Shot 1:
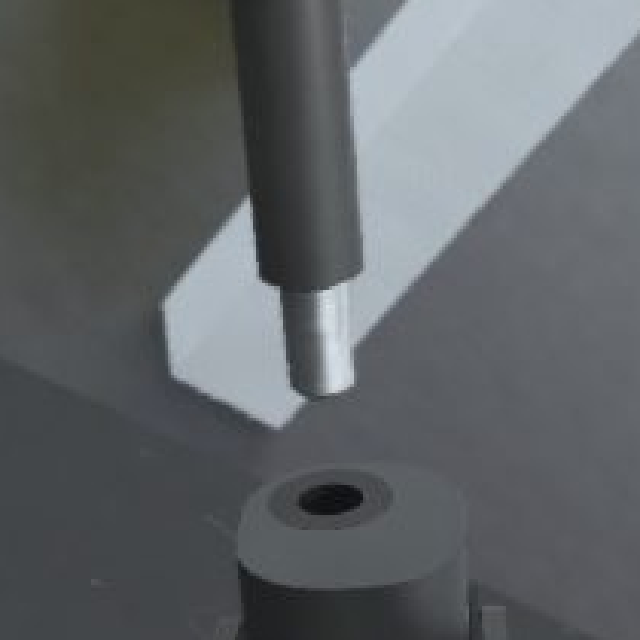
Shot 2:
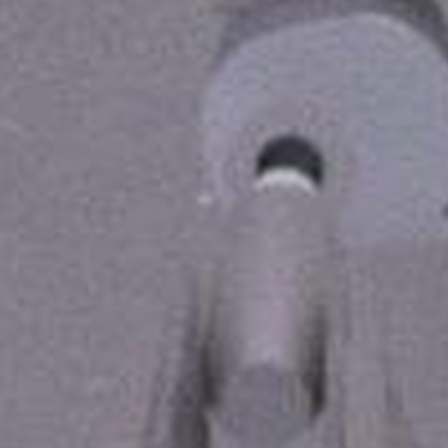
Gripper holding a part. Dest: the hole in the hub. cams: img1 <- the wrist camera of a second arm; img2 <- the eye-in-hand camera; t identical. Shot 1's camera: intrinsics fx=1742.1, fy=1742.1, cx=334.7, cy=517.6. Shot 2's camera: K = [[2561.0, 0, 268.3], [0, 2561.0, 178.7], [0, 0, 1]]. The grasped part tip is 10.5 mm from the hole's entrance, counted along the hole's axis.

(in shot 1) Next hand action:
It's lined up and straight, so slide it straight in.
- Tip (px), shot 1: (322, 390)
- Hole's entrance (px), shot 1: (330, 499)
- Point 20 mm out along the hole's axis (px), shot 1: (311, 287)
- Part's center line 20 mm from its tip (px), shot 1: (301, 164)
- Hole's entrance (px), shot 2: (290, 169)
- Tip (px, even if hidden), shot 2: (283, 200)
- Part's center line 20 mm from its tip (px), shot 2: (277, 273)
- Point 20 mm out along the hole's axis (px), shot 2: (282, 234)
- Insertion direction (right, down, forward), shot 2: [0.04, -0.25, 0.97]
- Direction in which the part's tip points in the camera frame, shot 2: [0.03, -0.25, 0.97]
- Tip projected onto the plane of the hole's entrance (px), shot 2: (287, 168)
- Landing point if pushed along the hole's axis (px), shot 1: (331, 498)
